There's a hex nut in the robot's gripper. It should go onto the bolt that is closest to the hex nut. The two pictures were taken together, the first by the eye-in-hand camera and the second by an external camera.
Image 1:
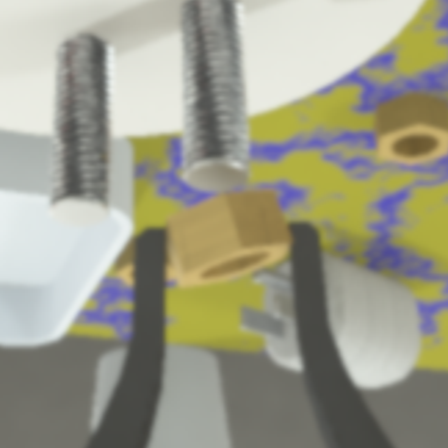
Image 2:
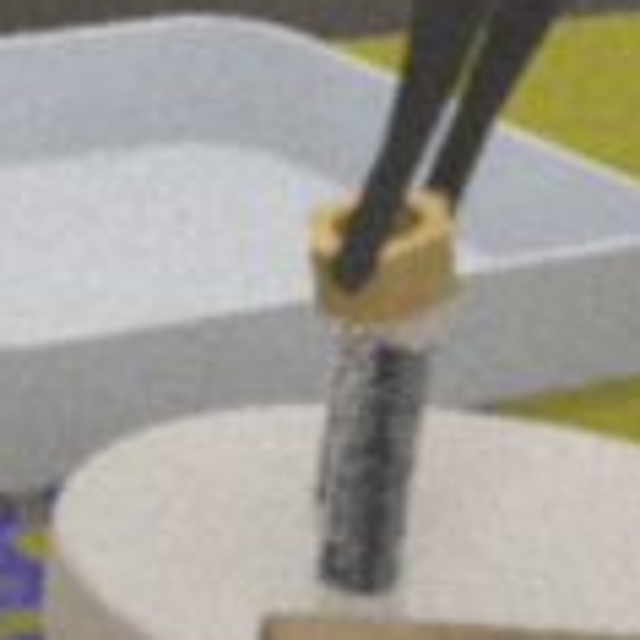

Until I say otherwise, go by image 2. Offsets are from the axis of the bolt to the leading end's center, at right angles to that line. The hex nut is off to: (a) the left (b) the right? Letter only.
a
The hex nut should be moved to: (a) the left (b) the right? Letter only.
b
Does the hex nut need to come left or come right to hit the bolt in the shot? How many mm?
Right, 1.7 mm
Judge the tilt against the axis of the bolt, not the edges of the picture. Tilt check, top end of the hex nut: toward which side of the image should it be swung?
Right
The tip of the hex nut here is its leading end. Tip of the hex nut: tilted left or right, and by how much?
Right by 15°
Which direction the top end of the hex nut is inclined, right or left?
It is inclined to the left.
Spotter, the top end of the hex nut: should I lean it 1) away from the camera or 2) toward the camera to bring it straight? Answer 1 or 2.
1
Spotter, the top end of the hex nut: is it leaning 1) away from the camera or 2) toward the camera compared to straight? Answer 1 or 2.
2
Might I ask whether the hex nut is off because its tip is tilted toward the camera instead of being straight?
No
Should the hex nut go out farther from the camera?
No
